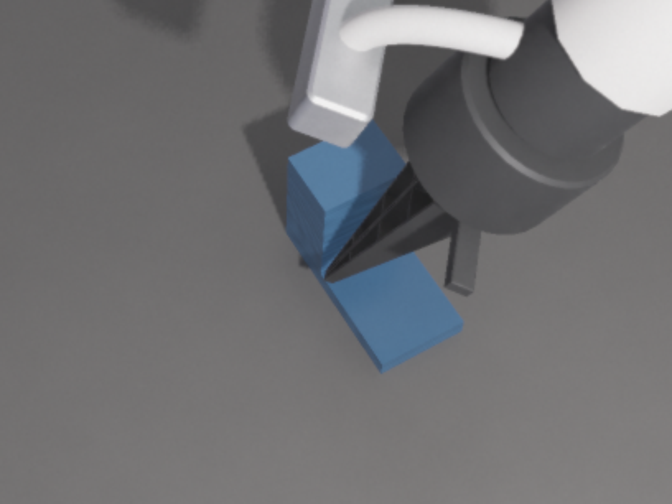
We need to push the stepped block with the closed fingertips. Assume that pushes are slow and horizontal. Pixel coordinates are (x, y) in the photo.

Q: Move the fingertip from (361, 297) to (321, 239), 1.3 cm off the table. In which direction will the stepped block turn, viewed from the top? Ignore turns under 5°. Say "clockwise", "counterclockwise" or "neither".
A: clockwise
